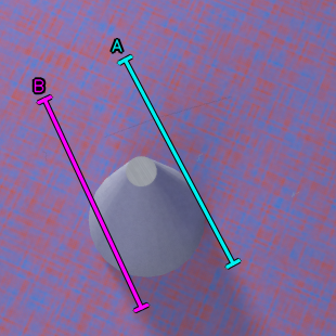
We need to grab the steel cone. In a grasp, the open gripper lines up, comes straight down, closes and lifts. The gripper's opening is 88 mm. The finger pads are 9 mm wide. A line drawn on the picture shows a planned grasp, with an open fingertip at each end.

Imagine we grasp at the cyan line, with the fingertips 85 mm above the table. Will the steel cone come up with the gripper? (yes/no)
no
